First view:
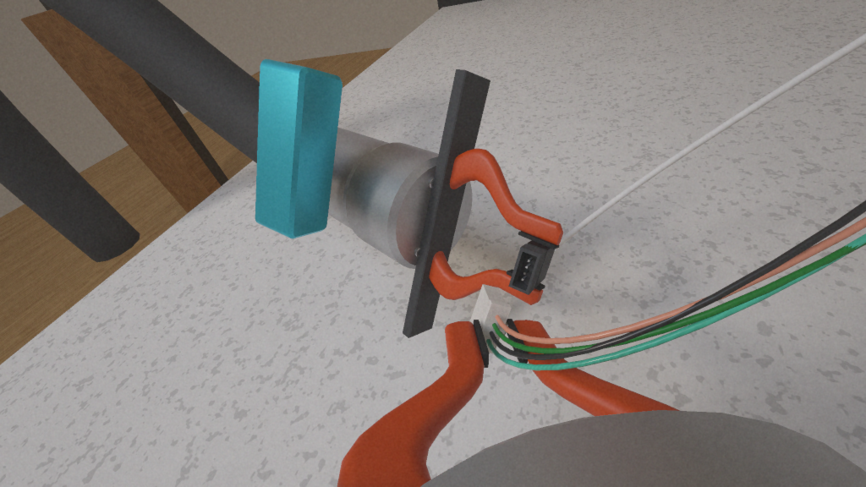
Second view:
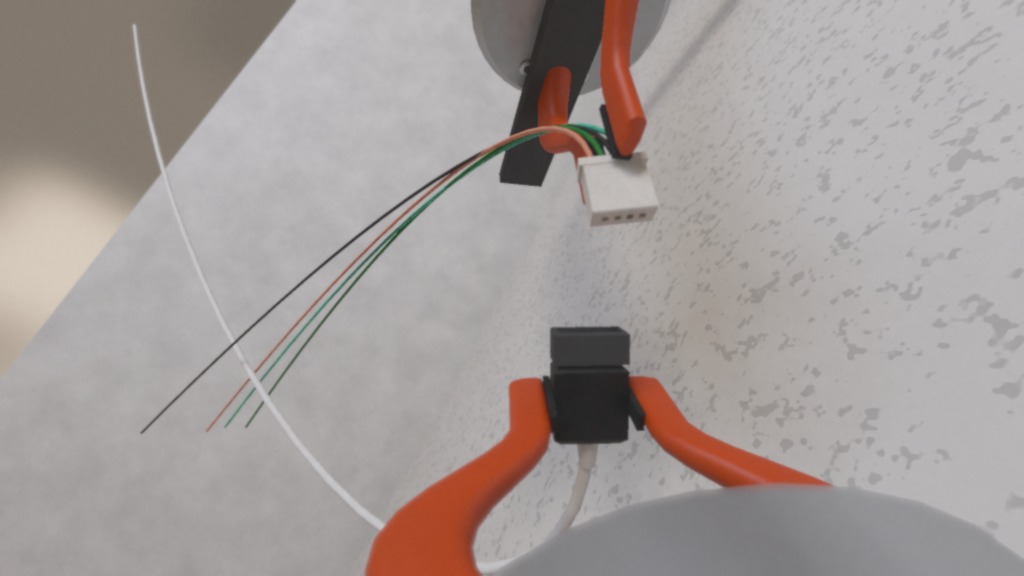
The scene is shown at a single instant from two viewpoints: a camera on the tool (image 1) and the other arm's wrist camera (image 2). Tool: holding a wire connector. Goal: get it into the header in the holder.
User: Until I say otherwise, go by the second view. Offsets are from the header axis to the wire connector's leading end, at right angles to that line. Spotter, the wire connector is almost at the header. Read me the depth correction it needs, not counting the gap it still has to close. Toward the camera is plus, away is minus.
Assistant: -2 mm
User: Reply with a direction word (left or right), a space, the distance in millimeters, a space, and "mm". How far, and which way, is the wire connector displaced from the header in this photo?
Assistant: right 7 mm
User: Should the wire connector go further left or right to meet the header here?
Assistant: left
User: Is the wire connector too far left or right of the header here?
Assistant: right
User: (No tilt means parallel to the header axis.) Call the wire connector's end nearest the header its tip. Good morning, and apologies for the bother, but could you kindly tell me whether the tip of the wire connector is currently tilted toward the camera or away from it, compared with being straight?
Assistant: Toward
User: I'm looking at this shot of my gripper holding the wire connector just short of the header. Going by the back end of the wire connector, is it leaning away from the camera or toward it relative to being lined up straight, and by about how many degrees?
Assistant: Away from the camera, 32°
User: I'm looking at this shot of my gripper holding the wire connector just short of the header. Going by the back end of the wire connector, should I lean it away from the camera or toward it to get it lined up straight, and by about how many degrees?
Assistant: Toward the camera, 32°
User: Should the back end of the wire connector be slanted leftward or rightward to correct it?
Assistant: It should be slanted rightward.
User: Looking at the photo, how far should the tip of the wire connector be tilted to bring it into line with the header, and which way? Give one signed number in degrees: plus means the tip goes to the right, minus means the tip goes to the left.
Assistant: -11°
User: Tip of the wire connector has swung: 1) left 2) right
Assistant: 2
